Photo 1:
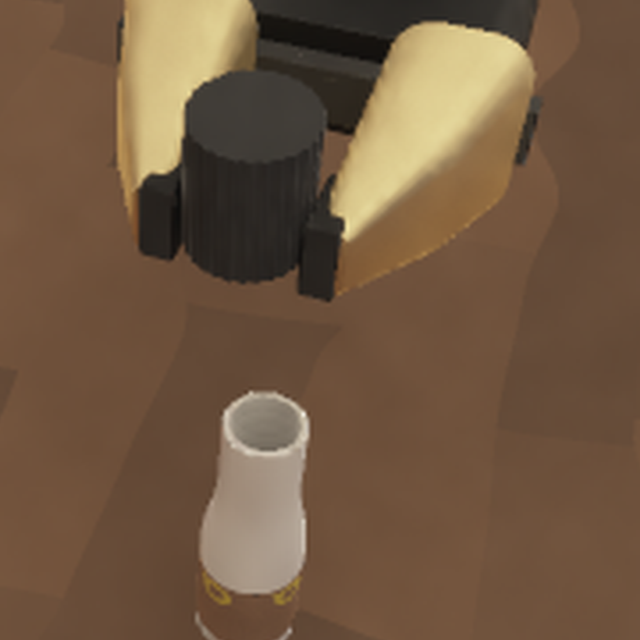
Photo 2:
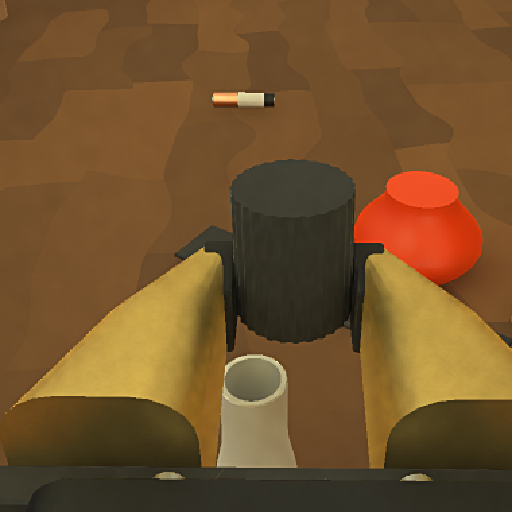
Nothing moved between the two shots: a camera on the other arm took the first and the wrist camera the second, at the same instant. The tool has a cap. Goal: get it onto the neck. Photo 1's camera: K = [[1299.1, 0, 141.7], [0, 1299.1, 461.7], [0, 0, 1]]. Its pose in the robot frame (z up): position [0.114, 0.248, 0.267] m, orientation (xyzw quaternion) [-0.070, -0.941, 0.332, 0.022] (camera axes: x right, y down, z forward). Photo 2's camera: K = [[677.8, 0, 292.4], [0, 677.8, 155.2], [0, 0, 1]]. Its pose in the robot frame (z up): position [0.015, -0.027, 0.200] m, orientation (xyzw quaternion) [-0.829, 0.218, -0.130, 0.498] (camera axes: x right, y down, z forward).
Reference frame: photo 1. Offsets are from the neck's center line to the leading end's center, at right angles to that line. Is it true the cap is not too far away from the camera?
No
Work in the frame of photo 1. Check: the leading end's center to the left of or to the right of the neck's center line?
left
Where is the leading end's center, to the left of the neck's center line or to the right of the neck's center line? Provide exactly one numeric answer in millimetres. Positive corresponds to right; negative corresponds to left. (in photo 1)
-7
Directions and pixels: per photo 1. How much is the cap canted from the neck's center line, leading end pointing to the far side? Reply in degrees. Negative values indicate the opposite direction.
3
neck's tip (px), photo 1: (265, 423)
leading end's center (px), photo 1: (246, 236)
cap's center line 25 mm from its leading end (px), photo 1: (253, 129)
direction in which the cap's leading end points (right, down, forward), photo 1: [0.02, 0.59, 0.81]
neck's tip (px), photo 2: (252, 378)
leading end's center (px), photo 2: (294, 304)
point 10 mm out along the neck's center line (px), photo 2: (251, 349)
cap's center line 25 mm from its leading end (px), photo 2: (292, 200)
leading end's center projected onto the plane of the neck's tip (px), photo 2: (294, 421)
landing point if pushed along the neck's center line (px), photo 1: (236, 365)
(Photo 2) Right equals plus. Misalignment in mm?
10 mm
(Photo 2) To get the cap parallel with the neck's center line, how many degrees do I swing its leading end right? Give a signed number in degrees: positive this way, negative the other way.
0
